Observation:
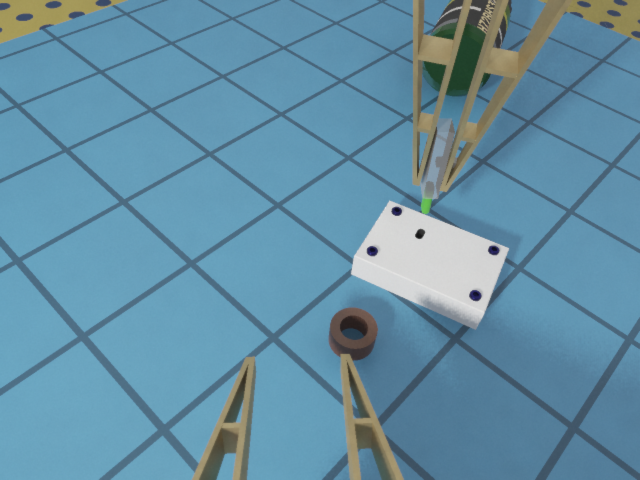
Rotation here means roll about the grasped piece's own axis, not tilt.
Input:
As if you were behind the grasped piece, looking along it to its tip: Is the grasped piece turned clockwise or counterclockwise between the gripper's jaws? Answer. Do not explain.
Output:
counterclockwise
